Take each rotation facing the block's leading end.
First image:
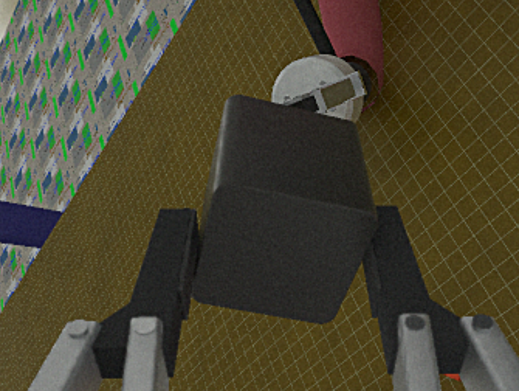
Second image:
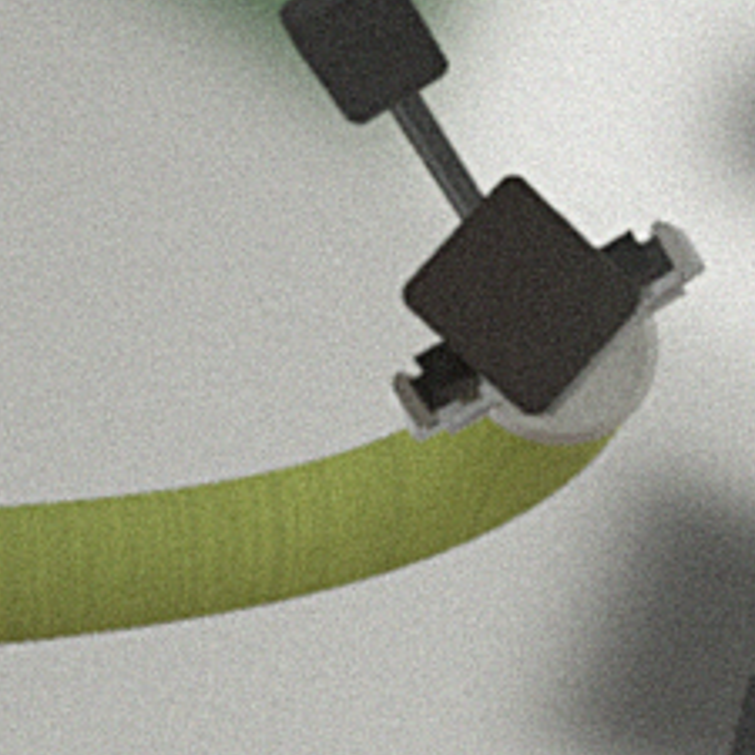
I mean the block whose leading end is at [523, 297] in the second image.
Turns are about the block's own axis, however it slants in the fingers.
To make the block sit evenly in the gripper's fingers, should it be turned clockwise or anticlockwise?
Clockwise

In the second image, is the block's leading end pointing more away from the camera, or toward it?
Toward

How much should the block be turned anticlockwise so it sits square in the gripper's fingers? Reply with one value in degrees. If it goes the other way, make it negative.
-15.3
